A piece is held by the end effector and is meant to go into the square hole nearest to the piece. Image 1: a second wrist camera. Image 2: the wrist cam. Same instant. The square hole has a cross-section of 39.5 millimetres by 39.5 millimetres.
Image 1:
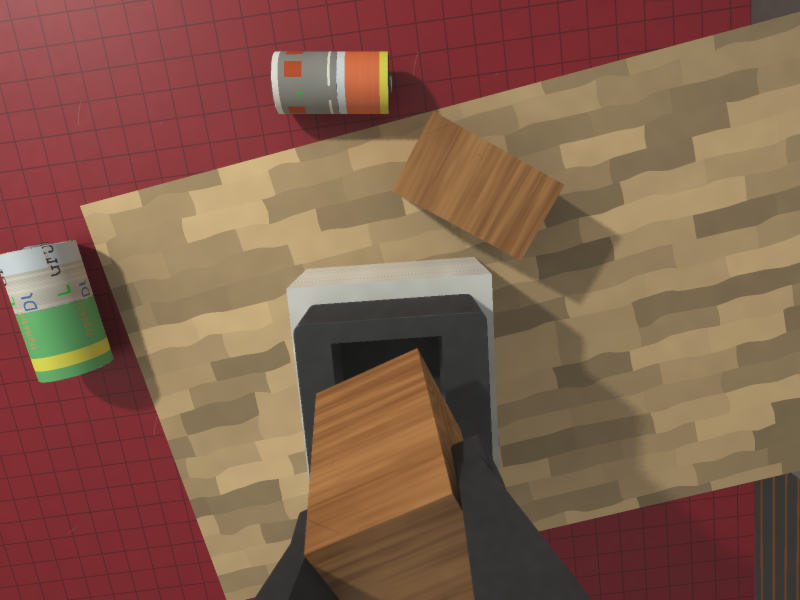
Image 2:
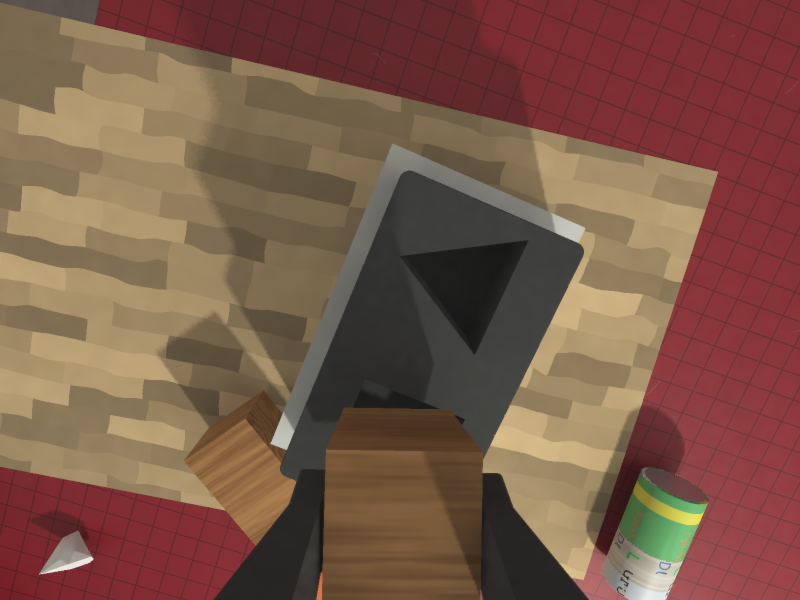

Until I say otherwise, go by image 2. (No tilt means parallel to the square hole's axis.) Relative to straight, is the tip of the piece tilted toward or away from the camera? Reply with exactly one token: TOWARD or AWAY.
AWAY
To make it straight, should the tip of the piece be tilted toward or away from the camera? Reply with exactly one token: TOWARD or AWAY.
TOWARD
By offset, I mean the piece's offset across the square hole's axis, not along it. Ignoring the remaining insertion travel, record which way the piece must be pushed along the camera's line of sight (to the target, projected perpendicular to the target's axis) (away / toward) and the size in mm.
Away, 1.2 mm
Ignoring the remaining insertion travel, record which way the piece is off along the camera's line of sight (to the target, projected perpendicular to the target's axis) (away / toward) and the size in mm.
Toward, 1.2 mm
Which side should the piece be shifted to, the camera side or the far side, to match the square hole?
The far side, 1.2 mm.
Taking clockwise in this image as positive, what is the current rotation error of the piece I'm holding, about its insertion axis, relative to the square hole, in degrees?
-21.4°
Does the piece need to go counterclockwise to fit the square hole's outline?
No
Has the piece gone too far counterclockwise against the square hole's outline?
Yes
